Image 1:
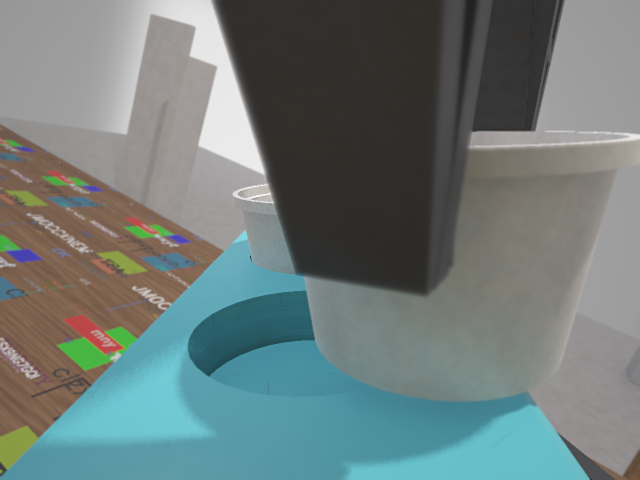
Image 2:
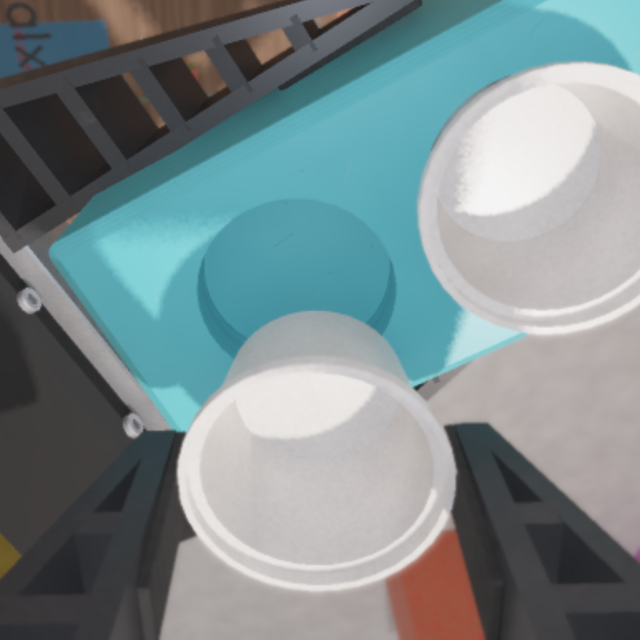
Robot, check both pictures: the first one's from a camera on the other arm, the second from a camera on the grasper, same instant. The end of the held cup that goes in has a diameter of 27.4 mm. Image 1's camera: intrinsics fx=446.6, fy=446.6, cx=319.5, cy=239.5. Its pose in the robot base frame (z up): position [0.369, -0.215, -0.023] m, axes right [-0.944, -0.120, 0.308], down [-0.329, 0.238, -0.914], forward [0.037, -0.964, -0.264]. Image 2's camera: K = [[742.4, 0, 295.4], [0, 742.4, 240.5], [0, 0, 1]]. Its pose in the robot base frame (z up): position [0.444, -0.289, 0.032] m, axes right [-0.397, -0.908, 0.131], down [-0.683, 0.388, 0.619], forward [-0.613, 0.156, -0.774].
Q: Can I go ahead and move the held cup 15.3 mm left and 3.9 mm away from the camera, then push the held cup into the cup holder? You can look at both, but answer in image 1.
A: Yes. It's already straight, so go ahead.
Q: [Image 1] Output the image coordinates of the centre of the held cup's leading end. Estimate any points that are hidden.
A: [430, 331]
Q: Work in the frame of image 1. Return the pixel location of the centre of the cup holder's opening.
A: [306, 330]
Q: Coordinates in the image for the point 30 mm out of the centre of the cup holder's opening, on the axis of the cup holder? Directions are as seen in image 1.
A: [300, 90]
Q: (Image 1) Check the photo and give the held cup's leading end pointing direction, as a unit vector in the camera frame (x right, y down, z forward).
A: [0.03, 0.97, 0.26]
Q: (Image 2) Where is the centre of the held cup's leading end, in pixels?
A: [316, 389]
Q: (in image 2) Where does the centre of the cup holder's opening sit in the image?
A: [296, 293]
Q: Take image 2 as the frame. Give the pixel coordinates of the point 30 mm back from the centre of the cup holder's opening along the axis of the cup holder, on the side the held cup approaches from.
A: [295, 406]
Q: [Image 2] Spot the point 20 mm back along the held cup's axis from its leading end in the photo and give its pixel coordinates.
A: [316, 473]
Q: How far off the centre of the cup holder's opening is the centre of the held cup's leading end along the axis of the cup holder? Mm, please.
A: 2.2 mm
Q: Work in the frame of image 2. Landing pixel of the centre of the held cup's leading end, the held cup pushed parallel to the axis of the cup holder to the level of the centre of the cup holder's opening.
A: [316, 381]
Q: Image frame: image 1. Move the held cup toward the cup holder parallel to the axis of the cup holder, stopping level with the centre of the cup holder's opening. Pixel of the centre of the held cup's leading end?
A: [429, 348]
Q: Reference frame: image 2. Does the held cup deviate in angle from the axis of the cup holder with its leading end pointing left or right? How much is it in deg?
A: Right, 1.3°
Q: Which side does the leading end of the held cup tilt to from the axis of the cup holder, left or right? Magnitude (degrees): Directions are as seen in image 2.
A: Right, 1.3°
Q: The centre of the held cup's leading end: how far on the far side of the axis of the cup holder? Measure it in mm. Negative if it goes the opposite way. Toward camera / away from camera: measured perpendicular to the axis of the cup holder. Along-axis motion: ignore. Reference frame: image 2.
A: +15.6
